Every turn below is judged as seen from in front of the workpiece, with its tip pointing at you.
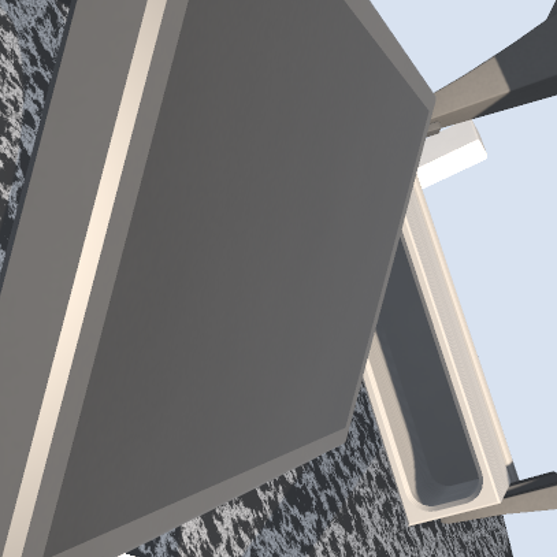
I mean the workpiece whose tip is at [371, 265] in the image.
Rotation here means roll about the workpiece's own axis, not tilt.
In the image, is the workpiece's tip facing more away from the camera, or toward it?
Away
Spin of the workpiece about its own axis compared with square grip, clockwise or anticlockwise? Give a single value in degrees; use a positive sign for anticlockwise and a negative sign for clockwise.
12
